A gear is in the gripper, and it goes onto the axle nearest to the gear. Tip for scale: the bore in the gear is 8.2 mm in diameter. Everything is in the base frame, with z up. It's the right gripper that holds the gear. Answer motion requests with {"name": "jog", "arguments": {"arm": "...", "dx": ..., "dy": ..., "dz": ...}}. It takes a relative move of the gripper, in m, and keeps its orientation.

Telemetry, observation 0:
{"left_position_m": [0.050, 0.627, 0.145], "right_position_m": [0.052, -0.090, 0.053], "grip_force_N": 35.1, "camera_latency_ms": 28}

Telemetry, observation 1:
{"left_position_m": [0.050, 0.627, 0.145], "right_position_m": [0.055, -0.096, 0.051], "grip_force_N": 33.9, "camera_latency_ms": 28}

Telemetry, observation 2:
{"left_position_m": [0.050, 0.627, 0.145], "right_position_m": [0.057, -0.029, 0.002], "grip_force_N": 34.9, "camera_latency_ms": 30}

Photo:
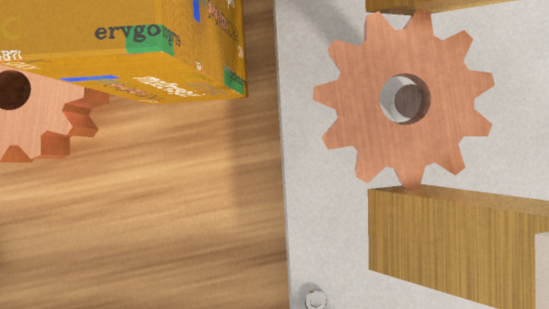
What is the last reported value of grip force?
34.9 N
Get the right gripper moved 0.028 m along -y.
{"name": "jog", "arguments": {"arm": "right", "dx": 0.000, "dy": -0.028, "dz": 0.000}}
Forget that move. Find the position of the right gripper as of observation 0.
[0.052, -0.090, 0.053]
